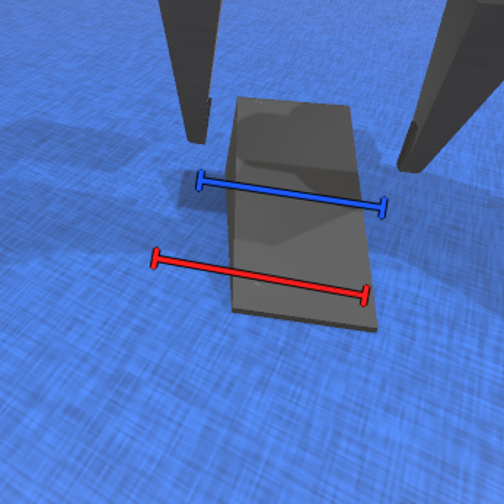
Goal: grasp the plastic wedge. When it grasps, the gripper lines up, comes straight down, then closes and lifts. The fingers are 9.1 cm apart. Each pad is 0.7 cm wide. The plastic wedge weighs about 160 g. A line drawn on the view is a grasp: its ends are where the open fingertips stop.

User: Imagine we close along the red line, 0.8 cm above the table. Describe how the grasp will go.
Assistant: A finger hits the plastic wedge on the way in.
